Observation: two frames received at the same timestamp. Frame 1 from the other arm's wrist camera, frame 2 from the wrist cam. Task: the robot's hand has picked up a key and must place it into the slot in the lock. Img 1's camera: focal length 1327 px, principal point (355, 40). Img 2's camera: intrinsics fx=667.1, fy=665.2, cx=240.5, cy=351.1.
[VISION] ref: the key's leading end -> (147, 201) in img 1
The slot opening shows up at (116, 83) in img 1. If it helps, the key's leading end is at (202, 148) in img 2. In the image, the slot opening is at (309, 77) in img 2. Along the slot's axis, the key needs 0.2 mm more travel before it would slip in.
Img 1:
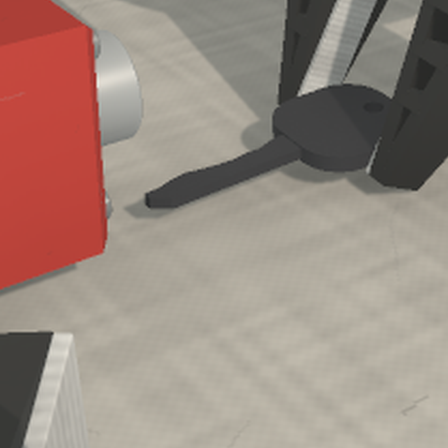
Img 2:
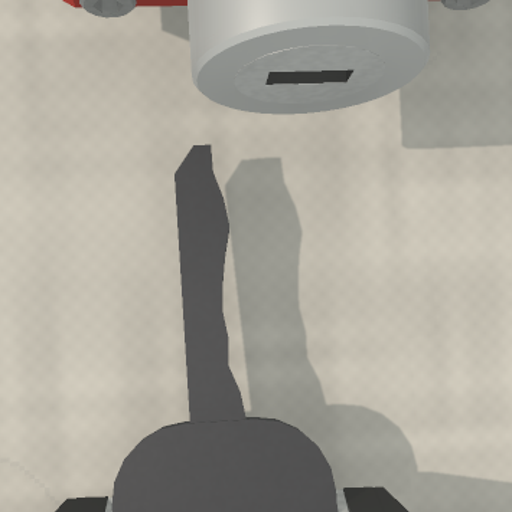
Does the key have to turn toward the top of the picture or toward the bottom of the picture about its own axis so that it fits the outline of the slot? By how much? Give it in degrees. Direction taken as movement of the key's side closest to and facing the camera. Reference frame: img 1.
3° up

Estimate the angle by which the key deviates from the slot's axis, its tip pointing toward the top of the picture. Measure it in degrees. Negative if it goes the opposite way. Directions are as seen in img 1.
-2

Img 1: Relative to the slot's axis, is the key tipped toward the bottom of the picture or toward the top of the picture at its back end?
Up

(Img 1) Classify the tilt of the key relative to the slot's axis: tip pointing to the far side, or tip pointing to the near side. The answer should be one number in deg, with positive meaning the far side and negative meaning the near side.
1
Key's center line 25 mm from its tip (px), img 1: (267, 155)
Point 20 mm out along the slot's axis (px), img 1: (216, 56)
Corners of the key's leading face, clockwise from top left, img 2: (193, 145), (210, 144), (211, 151), (194, 152)
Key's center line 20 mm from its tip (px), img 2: (213, 327)
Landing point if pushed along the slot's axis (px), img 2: (202, 146)
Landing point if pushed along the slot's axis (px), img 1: (146, 201)

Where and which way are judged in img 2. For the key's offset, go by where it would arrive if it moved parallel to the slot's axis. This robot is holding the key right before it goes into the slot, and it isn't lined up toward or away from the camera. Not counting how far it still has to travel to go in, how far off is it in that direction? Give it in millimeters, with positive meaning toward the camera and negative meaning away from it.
-18.4 mm
